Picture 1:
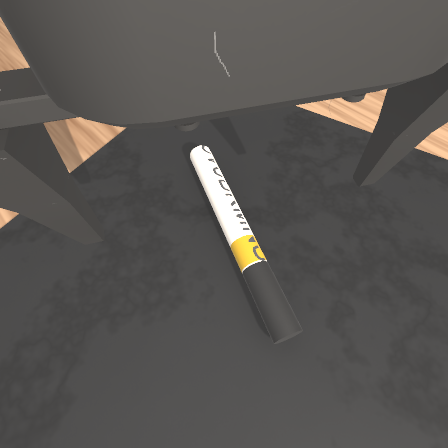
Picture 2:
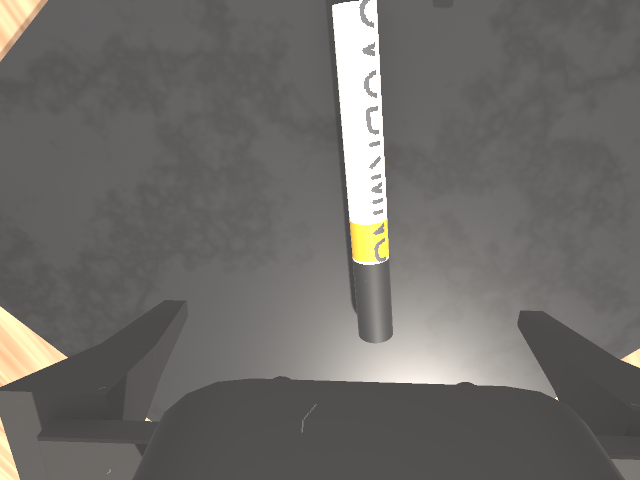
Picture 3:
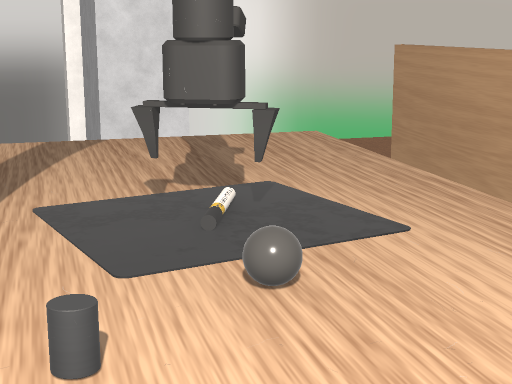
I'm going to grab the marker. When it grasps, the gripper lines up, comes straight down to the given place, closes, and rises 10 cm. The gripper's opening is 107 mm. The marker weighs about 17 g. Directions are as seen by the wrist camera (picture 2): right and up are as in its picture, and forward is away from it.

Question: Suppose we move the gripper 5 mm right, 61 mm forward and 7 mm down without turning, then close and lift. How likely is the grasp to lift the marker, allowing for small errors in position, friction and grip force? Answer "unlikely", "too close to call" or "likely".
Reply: too close to call

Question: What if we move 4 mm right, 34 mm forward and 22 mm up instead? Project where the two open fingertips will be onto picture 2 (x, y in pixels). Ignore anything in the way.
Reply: [223, 240] and [493, 248]

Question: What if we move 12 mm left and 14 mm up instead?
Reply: [149, 263] and [479, 272]

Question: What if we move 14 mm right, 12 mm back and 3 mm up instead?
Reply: [222, 302] and [582, 313]

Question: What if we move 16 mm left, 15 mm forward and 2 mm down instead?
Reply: [154, 306] and [455, 315]
